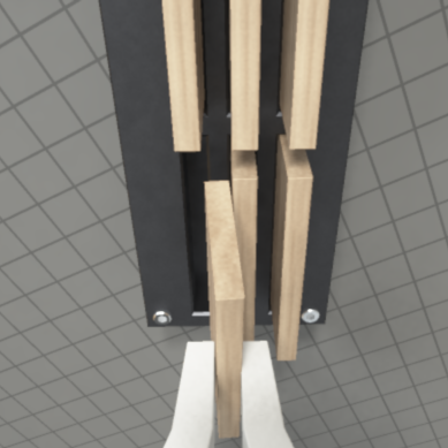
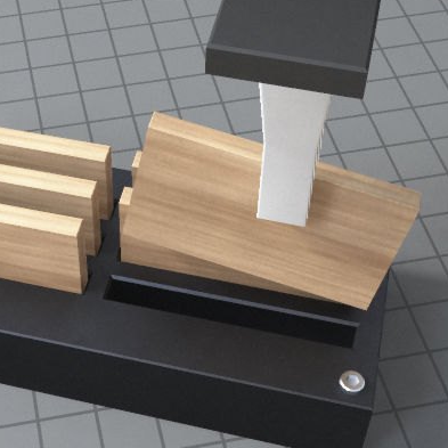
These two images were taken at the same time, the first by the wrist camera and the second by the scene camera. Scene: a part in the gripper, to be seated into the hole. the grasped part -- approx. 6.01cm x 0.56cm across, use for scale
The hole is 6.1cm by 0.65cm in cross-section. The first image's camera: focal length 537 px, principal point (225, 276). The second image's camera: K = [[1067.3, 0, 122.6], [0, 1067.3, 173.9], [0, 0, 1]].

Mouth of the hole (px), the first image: (199, 236)
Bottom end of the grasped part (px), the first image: (218, 267)
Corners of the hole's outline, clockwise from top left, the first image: (180, 137), (206, 137), (213, 313), (193, 314)
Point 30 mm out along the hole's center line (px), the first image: (195, 305)
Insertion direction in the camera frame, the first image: [0.00, -0.63, 0.78]
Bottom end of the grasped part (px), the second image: (245, 263)
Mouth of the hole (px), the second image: (229, 311)
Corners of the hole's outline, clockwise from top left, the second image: (112, 277), (357, 325), (354, 347), (105, 297)
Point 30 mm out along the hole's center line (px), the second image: (236, 232)
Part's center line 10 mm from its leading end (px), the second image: (255, 236)
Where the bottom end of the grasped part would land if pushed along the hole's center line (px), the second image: (241, 294)
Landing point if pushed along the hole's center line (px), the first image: (218, 241)
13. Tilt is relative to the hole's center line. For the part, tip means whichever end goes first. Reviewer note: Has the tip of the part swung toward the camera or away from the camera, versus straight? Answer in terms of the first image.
The tip has swung 10° toward the camera.
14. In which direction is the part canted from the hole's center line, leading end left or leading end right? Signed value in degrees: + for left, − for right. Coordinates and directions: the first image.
+5
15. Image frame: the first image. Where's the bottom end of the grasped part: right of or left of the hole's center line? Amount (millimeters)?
Right, 5.6 mm
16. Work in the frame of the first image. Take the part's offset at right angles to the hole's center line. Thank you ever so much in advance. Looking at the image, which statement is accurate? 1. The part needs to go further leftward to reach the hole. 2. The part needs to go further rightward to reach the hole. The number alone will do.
1
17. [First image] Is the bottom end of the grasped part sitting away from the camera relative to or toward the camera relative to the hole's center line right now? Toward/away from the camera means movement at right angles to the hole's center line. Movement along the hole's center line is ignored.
Away
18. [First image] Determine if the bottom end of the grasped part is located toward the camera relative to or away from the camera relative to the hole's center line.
Away
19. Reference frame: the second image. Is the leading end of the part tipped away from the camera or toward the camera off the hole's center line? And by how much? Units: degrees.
Toward, 3 degrees
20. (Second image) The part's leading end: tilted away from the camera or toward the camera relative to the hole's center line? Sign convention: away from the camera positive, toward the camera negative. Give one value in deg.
-3
